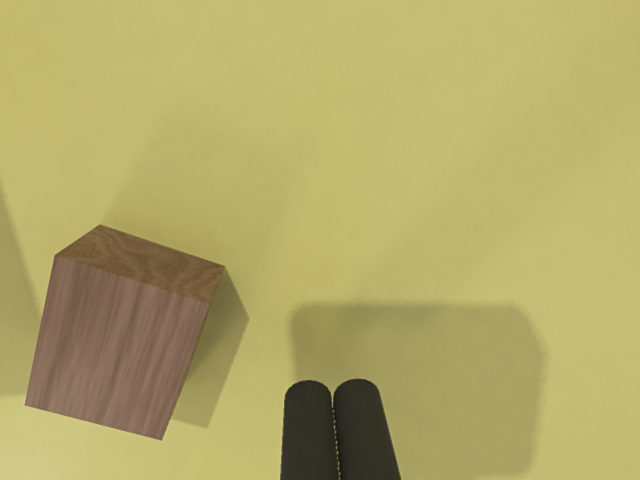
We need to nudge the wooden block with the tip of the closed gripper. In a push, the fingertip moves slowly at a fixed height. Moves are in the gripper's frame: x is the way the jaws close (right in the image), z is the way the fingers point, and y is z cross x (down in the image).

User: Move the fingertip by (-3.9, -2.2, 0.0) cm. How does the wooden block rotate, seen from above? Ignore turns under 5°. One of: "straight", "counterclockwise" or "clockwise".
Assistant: counterclockwise

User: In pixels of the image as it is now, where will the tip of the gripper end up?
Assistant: (121, 311)

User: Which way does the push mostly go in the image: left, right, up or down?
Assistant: left

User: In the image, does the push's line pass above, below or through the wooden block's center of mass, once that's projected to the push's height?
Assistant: Above it
